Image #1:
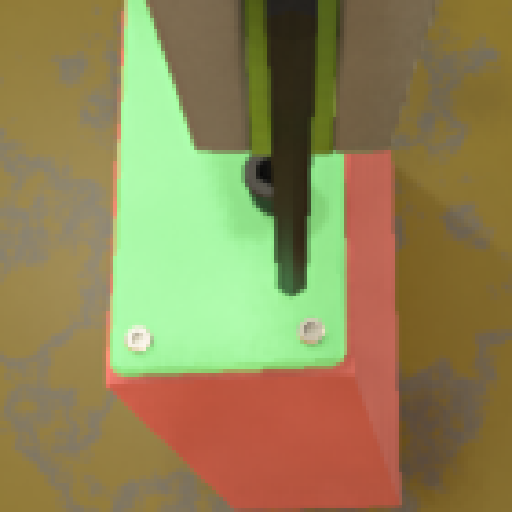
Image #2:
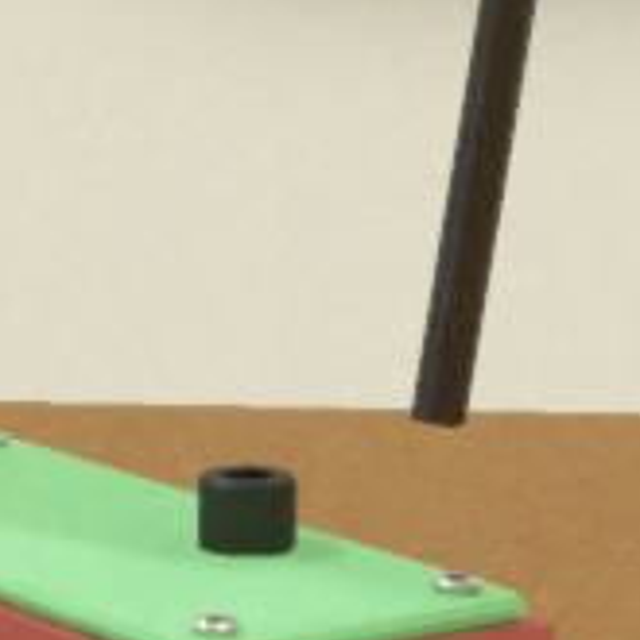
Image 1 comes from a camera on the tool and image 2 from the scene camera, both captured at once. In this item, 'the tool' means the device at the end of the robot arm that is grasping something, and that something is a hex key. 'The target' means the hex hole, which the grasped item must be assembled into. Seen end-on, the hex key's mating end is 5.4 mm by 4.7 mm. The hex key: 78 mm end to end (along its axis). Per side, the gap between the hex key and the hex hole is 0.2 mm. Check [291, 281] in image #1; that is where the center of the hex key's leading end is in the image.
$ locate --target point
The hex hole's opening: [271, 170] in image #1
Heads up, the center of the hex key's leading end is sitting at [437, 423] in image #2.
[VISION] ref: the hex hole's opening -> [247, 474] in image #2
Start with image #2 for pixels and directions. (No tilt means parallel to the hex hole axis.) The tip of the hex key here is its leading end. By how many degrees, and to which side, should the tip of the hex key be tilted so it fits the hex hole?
8° to the right
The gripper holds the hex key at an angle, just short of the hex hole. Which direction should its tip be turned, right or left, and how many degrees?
Right, 8 degrees
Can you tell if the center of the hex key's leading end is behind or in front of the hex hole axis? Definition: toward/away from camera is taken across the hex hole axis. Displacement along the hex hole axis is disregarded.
In front
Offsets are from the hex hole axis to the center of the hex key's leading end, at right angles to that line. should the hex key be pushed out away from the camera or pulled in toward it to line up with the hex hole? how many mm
pushed out away from the camera, 15 mm
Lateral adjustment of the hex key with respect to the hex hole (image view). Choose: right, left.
Left
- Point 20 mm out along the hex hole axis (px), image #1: [249, 108]
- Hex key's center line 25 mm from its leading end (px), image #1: [291, 216]
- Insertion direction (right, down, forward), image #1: [0.15, 0.28, 0.95]
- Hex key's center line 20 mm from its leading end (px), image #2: [471, 219]
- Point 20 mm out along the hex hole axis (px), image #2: [249, 281]
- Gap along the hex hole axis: 9 mm
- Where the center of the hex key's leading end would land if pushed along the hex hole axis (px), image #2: [435, 512]
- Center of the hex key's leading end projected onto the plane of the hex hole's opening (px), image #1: [300, 302]
